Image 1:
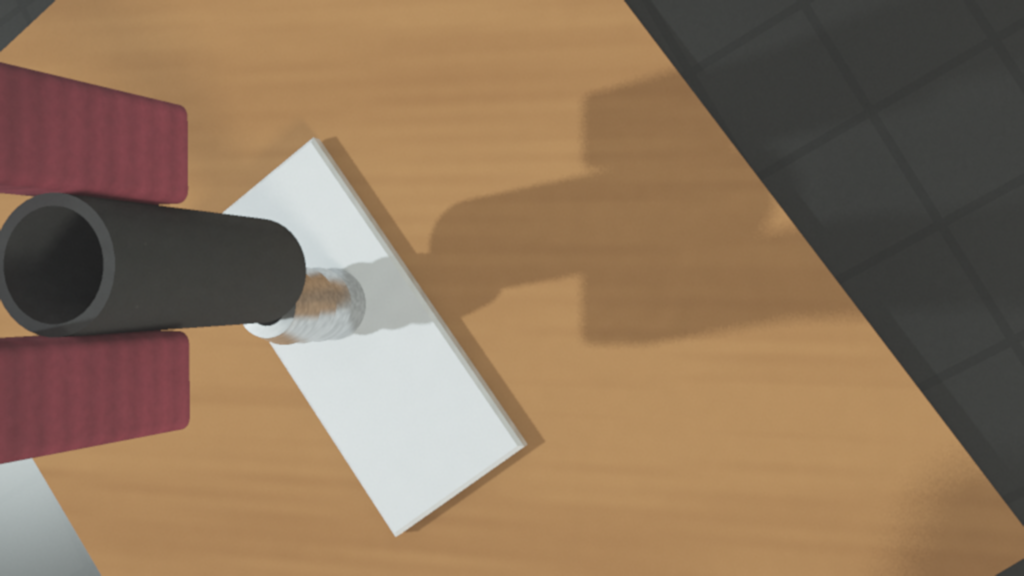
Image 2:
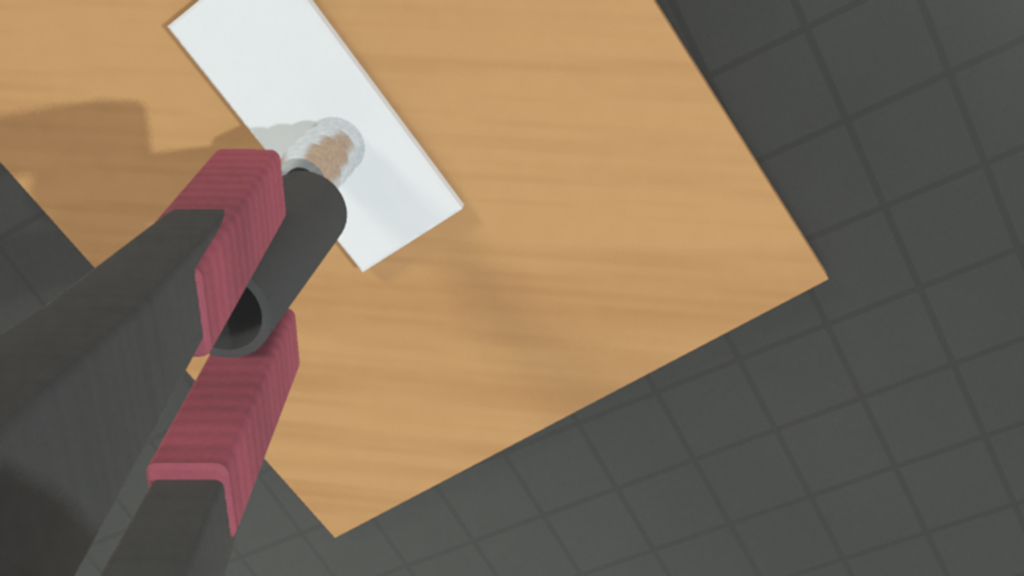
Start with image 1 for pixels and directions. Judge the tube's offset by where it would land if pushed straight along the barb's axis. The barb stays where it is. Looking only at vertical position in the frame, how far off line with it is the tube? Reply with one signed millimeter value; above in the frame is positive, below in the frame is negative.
+4.4 mm
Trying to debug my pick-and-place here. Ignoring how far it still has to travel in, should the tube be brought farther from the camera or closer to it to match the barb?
Closer
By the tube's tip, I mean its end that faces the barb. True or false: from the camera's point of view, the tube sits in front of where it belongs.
False
